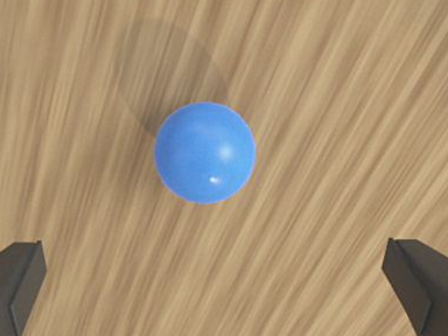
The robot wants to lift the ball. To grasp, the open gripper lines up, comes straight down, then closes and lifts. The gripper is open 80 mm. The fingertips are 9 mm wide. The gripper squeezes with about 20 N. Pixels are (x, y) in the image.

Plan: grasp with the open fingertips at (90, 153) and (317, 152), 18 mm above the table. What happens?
It's held firmly, and lifts cleanly.
